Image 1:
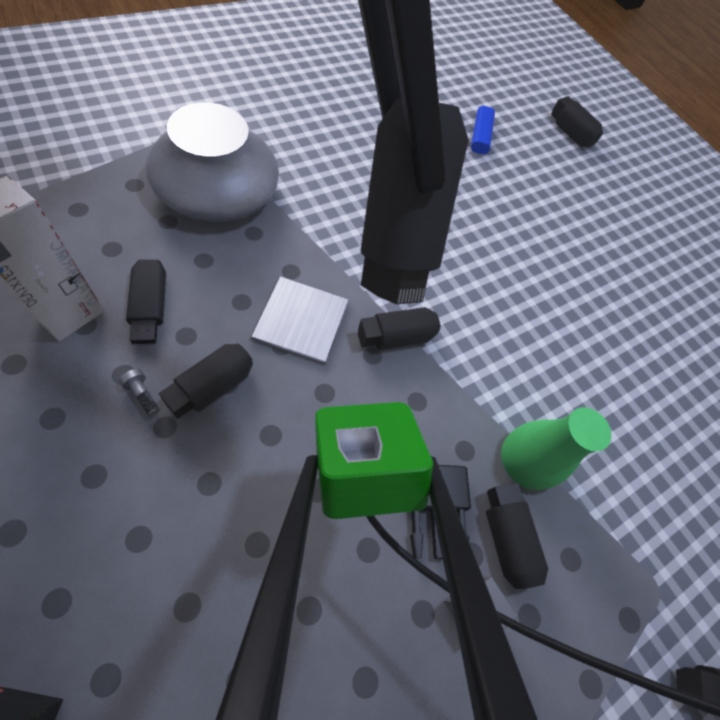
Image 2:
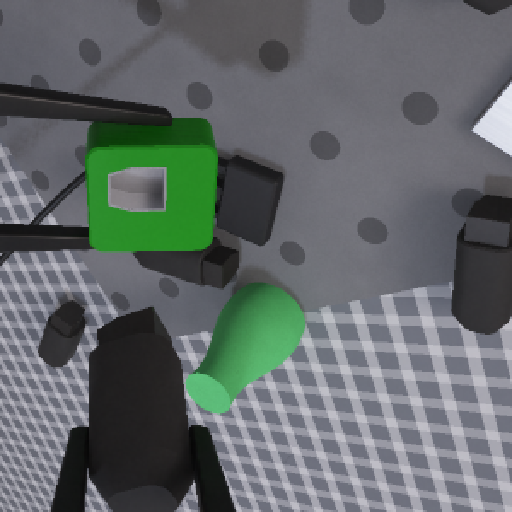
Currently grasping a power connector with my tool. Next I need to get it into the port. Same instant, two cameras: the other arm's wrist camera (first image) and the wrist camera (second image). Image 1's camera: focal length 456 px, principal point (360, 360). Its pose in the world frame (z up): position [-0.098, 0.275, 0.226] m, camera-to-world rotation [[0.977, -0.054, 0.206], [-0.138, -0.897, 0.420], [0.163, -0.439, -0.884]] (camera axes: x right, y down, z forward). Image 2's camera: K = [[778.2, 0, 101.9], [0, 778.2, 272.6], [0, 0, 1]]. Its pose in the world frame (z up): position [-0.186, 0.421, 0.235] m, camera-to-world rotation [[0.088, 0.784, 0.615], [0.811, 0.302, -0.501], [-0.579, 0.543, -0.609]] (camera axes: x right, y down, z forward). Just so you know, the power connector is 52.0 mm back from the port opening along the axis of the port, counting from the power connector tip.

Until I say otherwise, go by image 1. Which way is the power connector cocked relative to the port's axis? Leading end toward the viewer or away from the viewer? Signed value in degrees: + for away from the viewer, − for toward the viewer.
-3
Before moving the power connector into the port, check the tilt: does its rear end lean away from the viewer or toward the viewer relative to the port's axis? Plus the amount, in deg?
3° away
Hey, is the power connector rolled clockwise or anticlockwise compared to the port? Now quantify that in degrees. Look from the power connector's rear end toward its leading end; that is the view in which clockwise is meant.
22° anticlockwise
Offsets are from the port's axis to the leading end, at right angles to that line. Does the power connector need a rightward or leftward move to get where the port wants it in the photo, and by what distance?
Leftward, 7.9 mm
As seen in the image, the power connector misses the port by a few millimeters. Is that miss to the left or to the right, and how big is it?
To the right, 7.9 mm
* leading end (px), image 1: (393, 293)
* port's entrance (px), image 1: (359, 443)
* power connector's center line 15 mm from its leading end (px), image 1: (403, 237)
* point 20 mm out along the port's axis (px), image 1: (361, 392)
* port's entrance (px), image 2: (136, 189)
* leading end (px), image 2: (133, 331)
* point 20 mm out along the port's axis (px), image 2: (138, 228)
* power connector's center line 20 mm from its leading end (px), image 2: (137, 400)
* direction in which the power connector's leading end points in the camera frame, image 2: [-0.01, -0.68, 0.73]
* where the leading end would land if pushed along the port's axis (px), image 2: (130, 213)
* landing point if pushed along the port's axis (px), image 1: (384, 445)
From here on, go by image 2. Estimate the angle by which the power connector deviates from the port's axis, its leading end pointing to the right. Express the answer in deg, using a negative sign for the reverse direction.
-1
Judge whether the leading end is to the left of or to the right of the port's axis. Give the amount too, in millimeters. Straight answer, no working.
2.0 mm left
